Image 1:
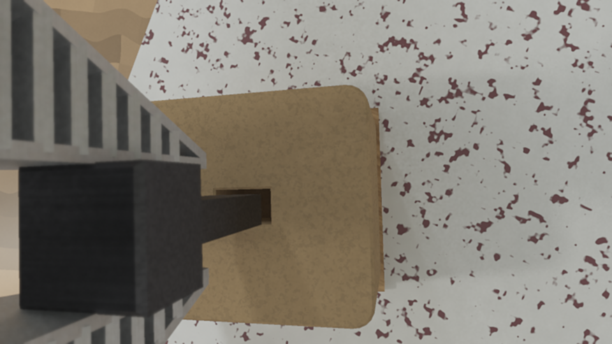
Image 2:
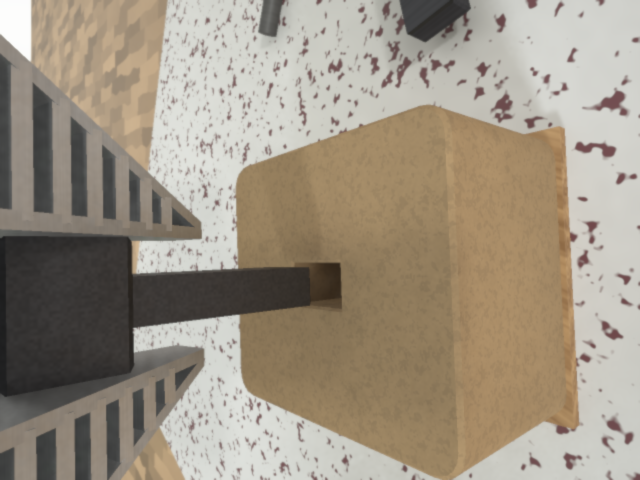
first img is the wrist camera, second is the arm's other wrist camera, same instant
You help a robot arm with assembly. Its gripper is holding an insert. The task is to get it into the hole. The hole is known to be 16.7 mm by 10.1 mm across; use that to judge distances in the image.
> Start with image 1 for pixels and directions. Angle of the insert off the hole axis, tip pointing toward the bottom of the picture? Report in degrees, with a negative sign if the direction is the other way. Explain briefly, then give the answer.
Tip at (236, 209)
50 mm back along its center line: (93, 235)
If it were straight, that would be at (96, 233)
The difference has a component of 1.9 px toward the bottom of the picture
At about 7.05 px/mm, that's 1.9 / 7.05 = 0.3 mm
Its tail end leans asin(0.3 / 50) = 0° that way
=> 0

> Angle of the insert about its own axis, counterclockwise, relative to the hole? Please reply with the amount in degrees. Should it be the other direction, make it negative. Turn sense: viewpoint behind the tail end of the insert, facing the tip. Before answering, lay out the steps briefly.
Across its tip, its midline runs from (235, 197) to (236, 222)
Matched to the hole, that would run from (235, 197) to (236, 222)
So it's rolled about 0°
=> 0

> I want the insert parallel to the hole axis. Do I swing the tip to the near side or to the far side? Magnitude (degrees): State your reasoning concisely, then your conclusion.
Tip at (236, 209)
50 mm back along its center line: (93, 235)
If it were straight, that would be at (96, 233)
The difference has a component of 3.1 px to the far side
At about 6.03 px/mm, that's 3.1 / 6.03 = 0.5 mm
Its tail end leans asin(0.5 / 50) = 1° that way, so its tip points to the near side
=> 1° to the far side

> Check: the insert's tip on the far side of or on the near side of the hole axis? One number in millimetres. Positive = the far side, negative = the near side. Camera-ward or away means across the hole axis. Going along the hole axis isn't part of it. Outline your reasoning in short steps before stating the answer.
Image 1: tip at (236, 209), hole at (242, 207)
Image 2: tip at (290, 284), hole at (314, 284)
Let g be the gap along the axis, d the offset away from image 1's camera, and s the offset downward in image 1
s ≈ 0.4 mm
In image 1 it looks 1.7 mm out along the axis: 0.38 g + 0.92 d = 1.7
In image 2 it looks 5.3 mm out along the axis: 0.77 g - 0.63 d + 0.03 s = 5.3
Solving: g = 6.3 mm, d = -0.7 mm
=> -0.7
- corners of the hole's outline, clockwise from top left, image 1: (214, 189), (270, 188), (270, 224), (215, 224)
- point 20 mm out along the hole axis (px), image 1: (209, 212)
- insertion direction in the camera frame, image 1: [0.22, 0.03, 0.97]
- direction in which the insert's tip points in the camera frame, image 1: [0.23, 0.02, 0.97]
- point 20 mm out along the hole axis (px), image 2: (237, 291)
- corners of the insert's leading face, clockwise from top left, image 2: (273, 269), (309, 270), (310, 302), (274, 298)
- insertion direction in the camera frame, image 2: [0.78, -0.01, 0.63]
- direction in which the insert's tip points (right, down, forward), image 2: [0.77, 0.00, 0.64]
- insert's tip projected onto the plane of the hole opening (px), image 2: (312, 283)
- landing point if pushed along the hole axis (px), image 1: (244, 208)
